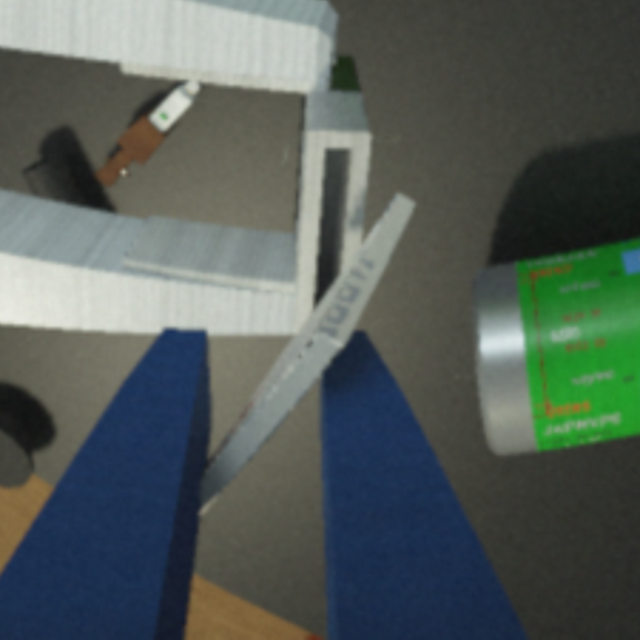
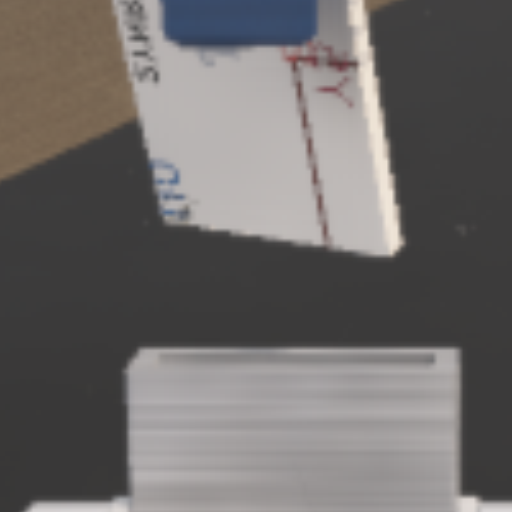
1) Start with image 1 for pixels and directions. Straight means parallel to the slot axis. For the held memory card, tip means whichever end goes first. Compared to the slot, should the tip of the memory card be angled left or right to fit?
Left.
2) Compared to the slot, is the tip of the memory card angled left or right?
Right.
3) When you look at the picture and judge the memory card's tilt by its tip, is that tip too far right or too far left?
The tip is too far right.
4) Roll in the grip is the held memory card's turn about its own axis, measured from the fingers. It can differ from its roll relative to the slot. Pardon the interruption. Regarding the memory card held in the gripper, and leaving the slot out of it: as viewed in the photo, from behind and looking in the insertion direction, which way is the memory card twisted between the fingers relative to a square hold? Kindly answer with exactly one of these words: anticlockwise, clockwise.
clockwise
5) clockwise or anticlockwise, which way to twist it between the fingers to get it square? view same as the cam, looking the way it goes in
anticlockwise
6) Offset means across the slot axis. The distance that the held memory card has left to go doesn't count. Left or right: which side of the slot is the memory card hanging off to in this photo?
right
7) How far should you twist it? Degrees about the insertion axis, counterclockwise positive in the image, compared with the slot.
+26.5
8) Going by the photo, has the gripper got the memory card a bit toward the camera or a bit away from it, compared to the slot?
A bit toward the camera, 1.1 mm.
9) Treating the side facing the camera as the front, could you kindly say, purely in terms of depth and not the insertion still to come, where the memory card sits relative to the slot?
In front of it
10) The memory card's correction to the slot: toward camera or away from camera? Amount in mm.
Away from camera, 1.1 mm.
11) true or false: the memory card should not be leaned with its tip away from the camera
true
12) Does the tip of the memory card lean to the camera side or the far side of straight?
It leans to the far side, by 8.8°.
